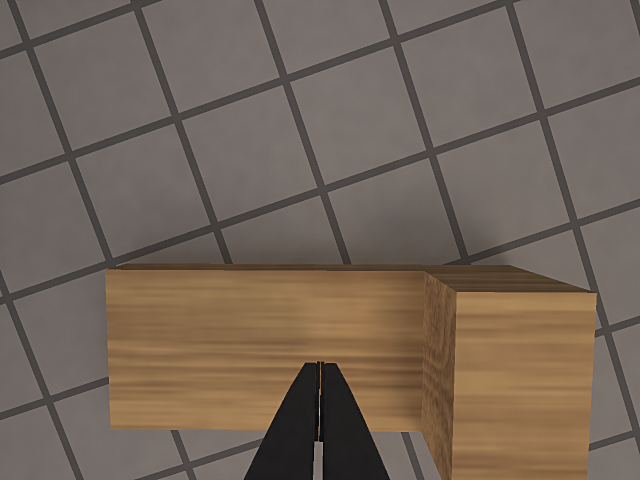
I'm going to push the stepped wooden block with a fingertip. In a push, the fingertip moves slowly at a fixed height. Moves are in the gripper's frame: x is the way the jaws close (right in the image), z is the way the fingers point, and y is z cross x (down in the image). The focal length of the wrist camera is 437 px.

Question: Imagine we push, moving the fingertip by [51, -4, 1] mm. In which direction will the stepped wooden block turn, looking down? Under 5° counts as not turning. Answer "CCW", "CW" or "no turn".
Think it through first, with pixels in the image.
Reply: The push goes from [320, 374] to [487, 366].
In the image, it goes mostly right.
The center of mass is at [372, 353]. Projected to the push's height, it's at [378, 373].
The push's line passes through the center of mass.
Pushing right, through the center of mass, slides it with almost no turn.
Answer: no turn

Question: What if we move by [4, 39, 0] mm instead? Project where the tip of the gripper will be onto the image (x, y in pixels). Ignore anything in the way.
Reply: [330, 470]

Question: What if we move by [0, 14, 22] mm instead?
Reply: [320, 368]

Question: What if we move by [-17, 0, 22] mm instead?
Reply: [272, 333]
